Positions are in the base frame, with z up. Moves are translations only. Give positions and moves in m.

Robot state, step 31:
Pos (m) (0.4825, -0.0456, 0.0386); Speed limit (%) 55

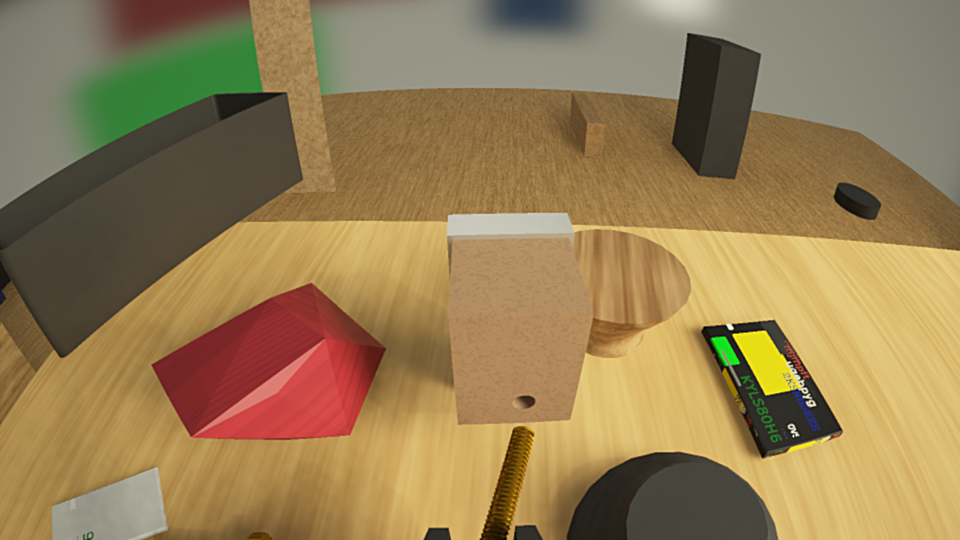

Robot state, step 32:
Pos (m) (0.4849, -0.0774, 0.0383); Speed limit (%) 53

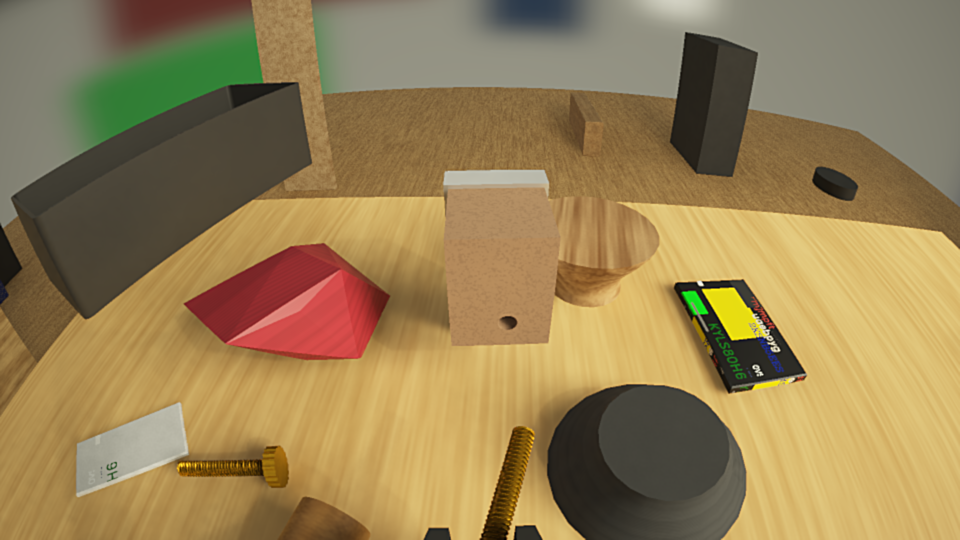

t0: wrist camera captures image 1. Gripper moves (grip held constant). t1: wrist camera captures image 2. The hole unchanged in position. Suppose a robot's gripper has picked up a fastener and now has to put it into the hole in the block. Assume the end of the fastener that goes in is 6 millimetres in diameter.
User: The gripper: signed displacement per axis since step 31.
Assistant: (0.0024, -0.0318, -0.0003)
